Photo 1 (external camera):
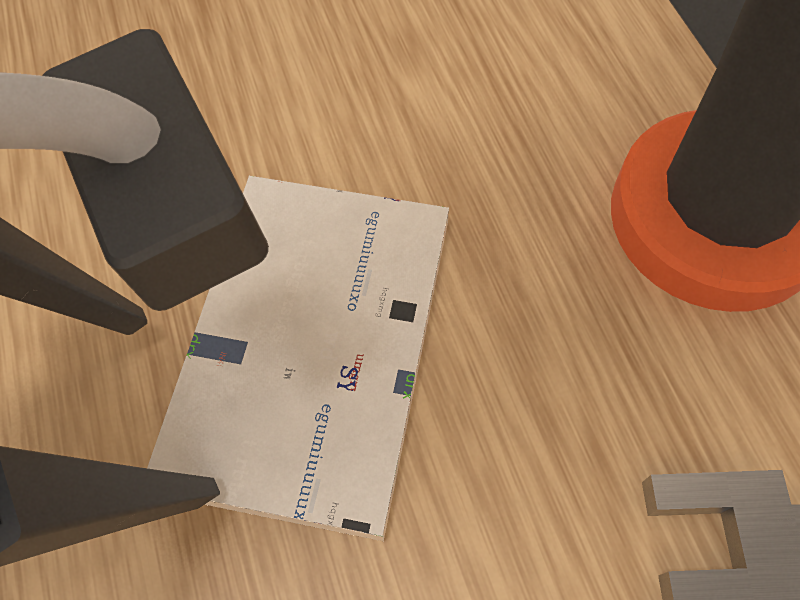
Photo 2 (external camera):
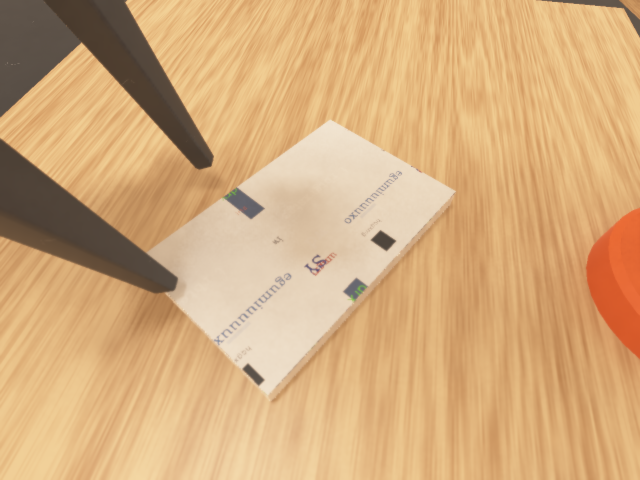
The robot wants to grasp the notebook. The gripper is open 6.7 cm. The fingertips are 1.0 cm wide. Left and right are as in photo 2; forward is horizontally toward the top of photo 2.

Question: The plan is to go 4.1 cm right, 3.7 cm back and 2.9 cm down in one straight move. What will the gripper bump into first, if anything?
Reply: The notebook
